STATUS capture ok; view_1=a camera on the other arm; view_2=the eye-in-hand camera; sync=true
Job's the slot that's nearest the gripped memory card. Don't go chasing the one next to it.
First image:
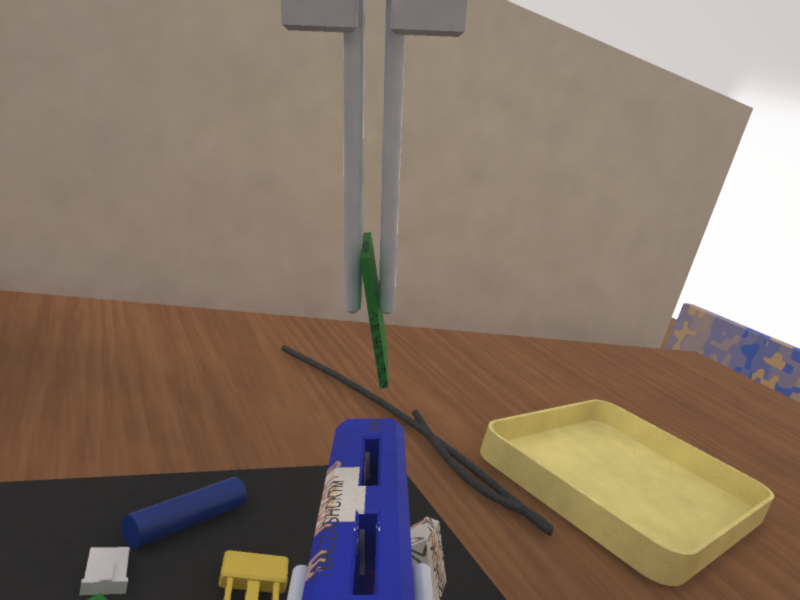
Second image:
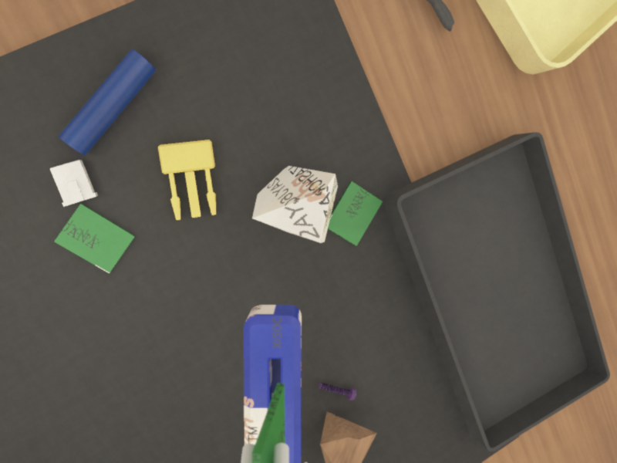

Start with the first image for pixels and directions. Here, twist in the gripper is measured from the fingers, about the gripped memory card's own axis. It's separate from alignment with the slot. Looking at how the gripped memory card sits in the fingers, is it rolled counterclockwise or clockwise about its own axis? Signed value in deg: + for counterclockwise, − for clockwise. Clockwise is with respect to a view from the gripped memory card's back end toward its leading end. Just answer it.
1
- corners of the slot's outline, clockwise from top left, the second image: [269, 359], [280, 359], [280, 431], [269, 431]
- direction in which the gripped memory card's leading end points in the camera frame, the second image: [0.12, -0.19, 0.97]
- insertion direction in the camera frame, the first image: [0.00, 0.98, 0.21]
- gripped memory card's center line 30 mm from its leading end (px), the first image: [366, 251]
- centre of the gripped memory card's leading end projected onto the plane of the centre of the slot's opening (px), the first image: [384, 453]
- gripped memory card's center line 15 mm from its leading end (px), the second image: [271, 452]
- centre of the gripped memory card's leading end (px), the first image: [384, 366]
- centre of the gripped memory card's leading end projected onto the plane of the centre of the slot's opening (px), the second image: [285, 387]
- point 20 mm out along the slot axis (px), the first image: [370, 384]
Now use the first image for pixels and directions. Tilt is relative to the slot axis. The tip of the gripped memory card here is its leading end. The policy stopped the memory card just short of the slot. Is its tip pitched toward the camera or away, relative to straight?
Its tip is pitched away from the camera.
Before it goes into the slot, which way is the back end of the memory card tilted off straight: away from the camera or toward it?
The back end is tilted 7° toward the camera.
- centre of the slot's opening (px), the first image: [370, 458]
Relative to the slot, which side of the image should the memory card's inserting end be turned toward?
Left
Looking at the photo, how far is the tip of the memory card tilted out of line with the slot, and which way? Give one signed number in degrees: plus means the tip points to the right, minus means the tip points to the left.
7°
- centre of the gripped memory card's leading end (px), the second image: [281, 420]
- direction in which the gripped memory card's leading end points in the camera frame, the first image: [0.13, 0.94, 0.33]
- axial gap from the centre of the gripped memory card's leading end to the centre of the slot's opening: 23.6 mm
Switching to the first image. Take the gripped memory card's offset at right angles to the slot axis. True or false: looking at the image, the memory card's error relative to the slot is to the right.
True
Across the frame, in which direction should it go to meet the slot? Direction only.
left
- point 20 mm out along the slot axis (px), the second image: [270, 423]
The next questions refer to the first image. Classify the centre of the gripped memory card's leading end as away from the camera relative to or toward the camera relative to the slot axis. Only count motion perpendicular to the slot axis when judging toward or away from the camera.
away
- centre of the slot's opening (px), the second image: [274, 395]
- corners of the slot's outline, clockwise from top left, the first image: [365, 436], [379, 436], [377, 484], [361, 484]
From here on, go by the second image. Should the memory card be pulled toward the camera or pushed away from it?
pushed
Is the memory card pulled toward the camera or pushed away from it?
pulled
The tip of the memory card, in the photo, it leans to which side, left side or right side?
right
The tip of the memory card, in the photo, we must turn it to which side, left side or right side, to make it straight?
left
